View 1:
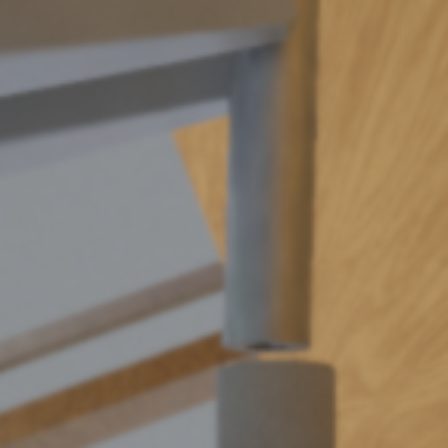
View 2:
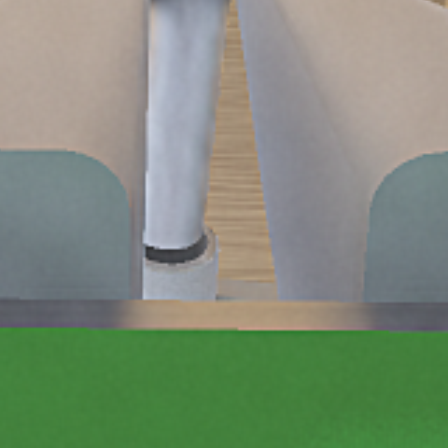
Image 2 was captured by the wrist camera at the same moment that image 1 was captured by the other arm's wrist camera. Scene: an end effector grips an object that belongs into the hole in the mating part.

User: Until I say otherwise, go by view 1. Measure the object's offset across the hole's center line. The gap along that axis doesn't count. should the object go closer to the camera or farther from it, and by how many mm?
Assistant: closer to the camera, 1 mm
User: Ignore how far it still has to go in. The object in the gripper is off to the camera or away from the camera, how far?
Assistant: Away from the camera, 1 mm.
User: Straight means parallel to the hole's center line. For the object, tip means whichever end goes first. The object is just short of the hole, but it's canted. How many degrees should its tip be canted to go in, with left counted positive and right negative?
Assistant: -2°
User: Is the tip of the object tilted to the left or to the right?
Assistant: The tip is tilted to the left.
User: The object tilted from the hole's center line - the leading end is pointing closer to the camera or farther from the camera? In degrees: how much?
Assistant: Farther, 3 degrees
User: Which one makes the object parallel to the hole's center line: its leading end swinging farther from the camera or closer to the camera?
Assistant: Closer
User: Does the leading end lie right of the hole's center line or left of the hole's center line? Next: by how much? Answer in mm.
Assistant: Left, 1 mm
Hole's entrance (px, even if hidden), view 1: (276,368)
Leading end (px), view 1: (266,347)
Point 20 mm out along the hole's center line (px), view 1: (275,224)
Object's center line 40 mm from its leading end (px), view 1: (274,57)
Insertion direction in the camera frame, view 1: [0.00, 1.00, -0.06]
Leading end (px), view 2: (164,226)
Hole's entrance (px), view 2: (168,239)
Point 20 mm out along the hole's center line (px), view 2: (174,125)
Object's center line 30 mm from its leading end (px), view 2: (183,48)
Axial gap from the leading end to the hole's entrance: 3 mm
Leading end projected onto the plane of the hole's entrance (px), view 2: (163,244)
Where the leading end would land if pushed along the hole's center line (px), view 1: (266,369)
